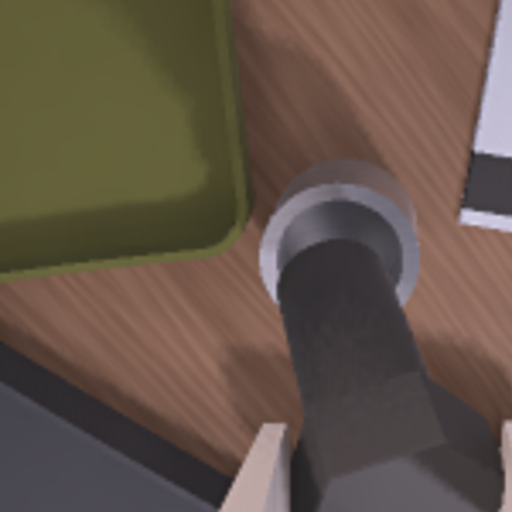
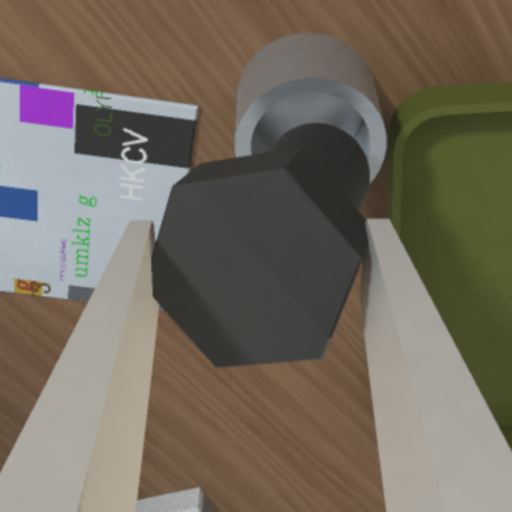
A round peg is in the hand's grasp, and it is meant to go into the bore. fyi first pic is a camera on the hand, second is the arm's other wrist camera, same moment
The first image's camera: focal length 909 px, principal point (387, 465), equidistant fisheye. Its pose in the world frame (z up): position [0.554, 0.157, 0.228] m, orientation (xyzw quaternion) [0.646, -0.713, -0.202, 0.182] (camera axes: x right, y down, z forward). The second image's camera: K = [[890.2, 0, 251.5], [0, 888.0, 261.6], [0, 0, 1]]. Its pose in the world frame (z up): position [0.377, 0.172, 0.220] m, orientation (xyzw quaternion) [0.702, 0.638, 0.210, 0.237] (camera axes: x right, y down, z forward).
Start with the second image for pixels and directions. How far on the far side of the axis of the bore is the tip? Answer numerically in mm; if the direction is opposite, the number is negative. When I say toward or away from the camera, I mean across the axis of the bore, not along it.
-0.2
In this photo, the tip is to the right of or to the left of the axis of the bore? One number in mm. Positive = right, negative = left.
1.3
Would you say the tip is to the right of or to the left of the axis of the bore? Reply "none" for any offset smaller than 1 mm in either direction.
Right
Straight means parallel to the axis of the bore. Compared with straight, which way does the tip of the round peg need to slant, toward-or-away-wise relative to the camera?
Toward the camera
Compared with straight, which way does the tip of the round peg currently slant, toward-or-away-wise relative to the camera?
Away from the camera
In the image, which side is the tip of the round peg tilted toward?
Right
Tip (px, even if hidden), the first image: (330, 281)
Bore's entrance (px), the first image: (339, 261)
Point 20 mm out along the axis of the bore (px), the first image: (334, 291)
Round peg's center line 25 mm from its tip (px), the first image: (353, 353)
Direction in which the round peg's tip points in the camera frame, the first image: [-0.23, -0.73, 0.65]
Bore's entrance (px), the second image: (310, 147)
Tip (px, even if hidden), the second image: (318, 173)
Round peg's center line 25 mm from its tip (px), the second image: (298, 202)
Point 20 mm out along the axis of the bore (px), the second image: (314, 190)
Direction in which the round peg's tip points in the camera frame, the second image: [0.24, -0.34, 0.91]
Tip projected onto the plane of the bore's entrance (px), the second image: (315, 146)
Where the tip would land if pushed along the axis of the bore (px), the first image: (334, 262)
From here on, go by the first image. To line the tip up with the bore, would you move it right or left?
Right
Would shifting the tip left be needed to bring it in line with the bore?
No
